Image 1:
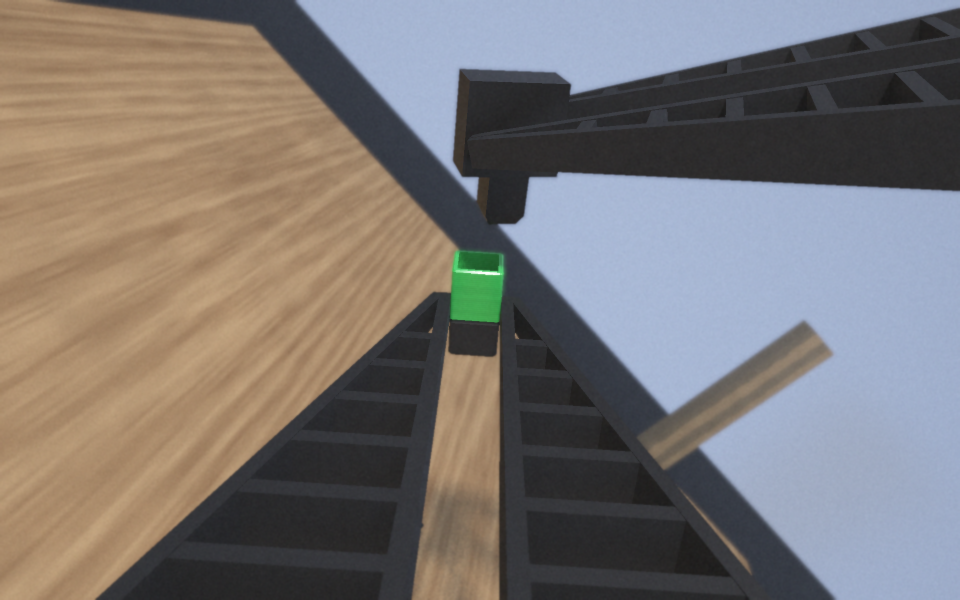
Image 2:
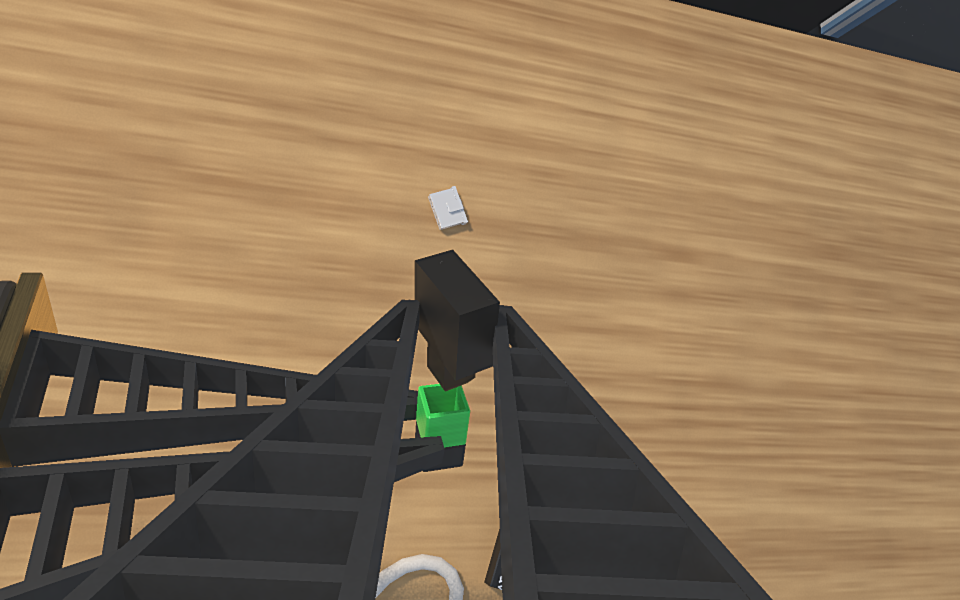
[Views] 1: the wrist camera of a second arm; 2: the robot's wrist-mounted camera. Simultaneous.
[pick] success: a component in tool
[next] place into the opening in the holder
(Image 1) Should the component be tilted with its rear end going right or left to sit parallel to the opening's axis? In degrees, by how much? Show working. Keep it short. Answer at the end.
Tip at [498, 218]
30 mm back along its center line: [513, 89]
If it were straight, that would be at [509, 88]
The difference has a component of 4.1 px right
At about 4.67 px/mm, that's 4.1 / 4.67 = 0.9 mm
Its rear end leans asin(0.9 / 30) = 2° that way, so its tip points left
Answer: 2° left

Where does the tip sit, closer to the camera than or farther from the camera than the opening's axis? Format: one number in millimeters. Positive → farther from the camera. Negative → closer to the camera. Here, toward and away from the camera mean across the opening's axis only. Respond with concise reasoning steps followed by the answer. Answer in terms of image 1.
Image 1: tip at [498, 218], opening at [478, 261]
Image 2: tip at [450, 378], opening at [444, 398]
Let g be the gap along the axis, d the offset away from image 1's camera, and s the offset to the right in image 1
s ≈ 4.0 mm
In image 1 it looks 10.3 mm out along the axis: 0.91 g + 0.42 d - 0.01 s = 10.3
In image 2 it looks 1.1 mm across the axis (right is positive): 0.96 d + 0.28 s = 1.1
Solving: g = 11.4 mm, d = 0.0 mm
Answer: 0.0

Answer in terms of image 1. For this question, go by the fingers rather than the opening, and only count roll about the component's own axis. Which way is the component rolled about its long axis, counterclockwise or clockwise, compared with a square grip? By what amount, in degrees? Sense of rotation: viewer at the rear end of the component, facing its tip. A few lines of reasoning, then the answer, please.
Across its tip, its midline runs from [485, 218] to [512, 218]
Square in the fingers, that would run from [485, 215] to [512, 221]
So it's rolled about 31° counterclockwise
Answer: 31° counterclockwise

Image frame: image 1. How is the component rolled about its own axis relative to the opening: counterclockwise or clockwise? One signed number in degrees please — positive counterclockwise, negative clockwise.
+15

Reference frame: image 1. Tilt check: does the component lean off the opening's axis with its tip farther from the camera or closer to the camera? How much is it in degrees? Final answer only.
3° farther

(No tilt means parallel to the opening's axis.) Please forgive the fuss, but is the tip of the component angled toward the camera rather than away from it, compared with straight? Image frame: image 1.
No
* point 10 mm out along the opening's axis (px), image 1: [481, 222]
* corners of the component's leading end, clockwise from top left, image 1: [481, 213], [508, 212], [516, 224], [488, 224]
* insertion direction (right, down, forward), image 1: [-0.06, 0.88, 0.47]
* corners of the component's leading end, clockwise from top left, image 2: [433, 374], [455, 366], [467, 383], [445, 391]
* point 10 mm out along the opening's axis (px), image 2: [446, 372]
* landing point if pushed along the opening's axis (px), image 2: [447, 409]
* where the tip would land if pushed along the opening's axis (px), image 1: [495, 262]

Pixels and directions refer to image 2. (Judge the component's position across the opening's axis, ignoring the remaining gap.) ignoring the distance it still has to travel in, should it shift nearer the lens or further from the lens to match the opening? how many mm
further from the lens, 3.9 mm

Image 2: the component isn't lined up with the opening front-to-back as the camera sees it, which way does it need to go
back, away from the camera

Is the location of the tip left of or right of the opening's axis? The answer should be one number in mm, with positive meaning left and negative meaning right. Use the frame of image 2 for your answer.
-1.1

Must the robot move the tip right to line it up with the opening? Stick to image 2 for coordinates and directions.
no
